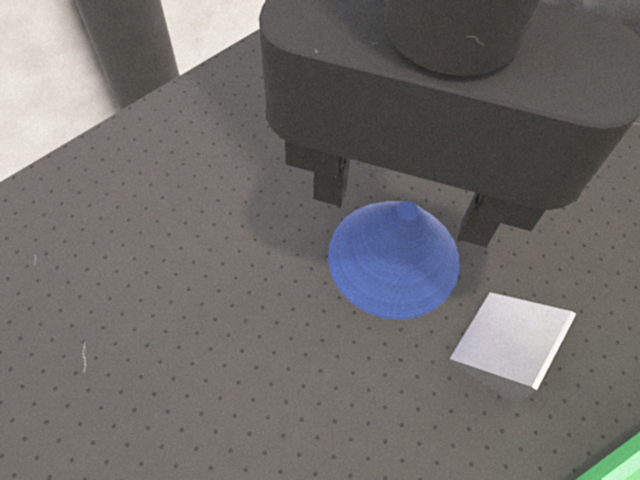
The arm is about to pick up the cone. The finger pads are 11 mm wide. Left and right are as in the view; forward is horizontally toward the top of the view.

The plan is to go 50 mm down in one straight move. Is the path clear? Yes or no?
No
